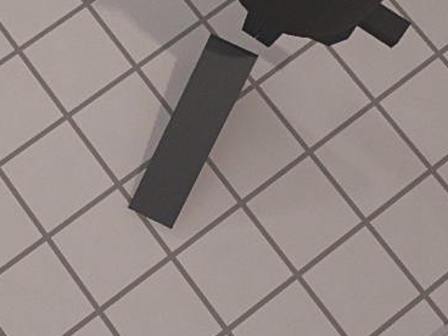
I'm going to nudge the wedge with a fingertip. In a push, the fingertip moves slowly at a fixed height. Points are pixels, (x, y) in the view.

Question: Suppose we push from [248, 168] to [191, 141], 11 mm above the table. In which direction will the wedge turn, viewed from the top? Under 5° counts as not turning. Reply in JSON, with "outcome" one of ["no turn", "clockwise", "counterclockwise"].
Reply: {"outcome": "clockwise"}

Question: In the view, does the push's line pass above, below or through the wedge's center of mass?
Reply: Below it

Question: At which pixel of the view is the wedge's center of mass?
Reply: [199, 115]
